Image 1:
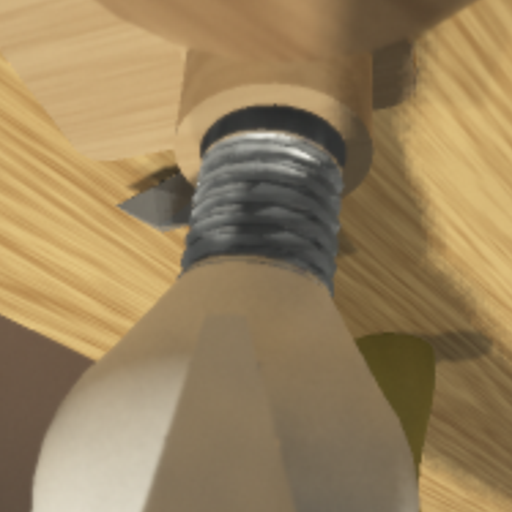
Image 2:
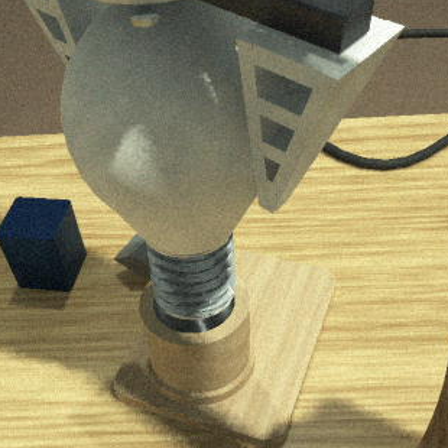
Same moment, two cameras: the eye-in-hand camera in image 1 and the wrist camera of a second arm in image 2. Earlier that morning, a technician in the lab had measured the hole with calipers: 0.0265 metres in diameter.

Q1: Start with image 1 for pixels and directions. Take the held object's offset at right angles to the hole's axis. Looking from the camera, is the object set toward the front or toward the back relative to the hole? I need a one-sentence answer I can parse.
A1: It is set toward the front.
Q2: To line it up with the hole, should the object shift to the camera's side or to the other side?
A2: the other side
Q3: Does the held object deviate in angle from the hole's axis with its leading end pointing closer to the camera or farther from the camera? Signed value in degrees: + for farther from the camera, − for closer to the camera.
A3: -3
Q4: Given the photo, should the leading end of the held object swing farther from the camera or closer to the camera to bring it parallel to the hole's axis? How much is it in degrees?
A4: 3 deg farther
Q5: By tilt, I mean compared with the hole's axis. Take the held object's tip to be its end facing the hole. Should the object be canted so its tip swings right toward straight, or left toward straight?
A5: Left
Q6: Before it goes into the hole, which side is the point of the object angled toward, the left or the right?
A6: It's angled toward the right.
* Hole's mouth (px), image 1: (272, 156)
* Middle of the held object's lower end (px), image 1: (271, 172)
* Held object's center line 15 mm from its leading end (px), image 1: (261, 244)
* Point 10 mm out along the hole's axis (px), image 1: (269, 200)
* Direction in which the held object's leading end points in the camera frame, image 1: [0.14, -0.89, 0.44]
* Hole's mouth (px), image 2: (194, 301)
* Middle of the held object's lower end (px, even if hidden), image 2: (195, 293)
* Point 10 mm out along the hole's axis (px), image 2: (191, 279)
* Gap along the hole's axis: 4 mm
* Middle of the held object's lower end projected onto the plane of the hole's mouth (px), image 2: (196, 302)
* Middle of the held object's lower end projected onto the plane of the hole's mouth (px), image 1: (272, 152)
